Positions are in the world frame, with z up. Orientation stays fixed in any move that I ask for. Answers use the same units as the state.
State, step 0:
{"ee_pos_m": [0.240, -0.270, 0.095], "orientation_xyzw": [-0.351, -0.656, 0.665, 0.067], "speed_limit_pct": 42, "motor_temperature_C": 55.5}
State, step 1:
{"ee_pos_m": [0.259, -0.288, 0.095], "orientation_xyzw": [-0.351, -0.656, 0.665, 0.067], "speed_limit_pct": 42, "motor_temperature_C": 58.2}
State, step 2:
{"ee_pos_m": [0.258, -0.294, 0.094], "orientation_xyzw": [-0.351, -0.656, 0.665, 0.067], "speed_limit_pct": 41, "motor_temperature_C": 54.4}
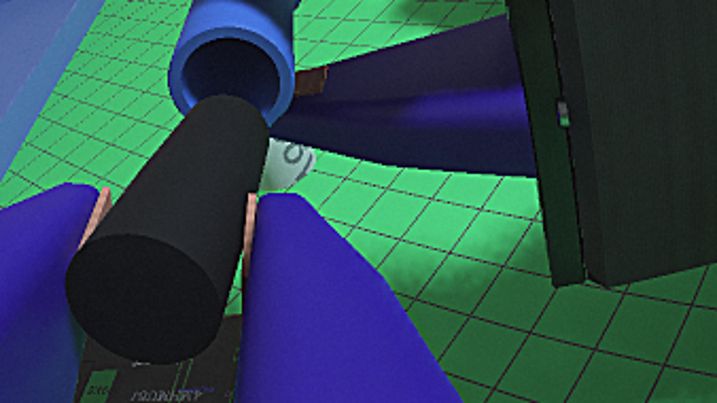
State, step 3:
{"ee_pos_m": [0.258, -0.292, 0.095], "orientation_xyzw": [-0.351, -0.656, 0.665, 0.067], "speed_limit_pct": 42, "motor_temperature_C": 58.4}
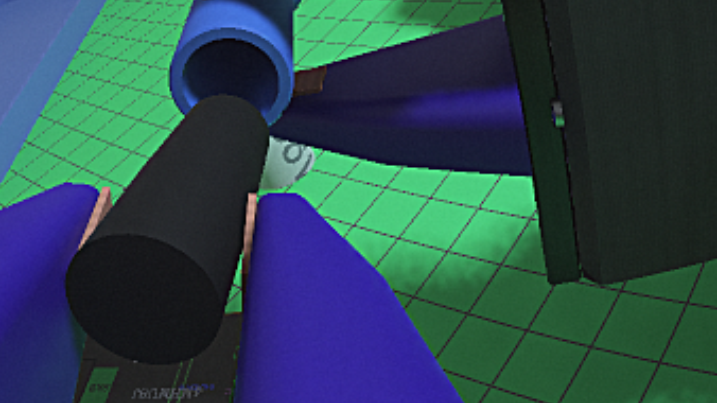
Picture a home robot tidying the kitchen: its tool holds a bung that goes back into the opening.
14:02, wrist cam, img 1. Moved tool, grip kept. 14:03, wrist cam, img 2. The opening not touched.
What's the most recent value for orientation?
[-0.351, -0.656, 0.665, 0.067]
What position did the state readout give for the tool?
[0.258, -0.292, 0.095]
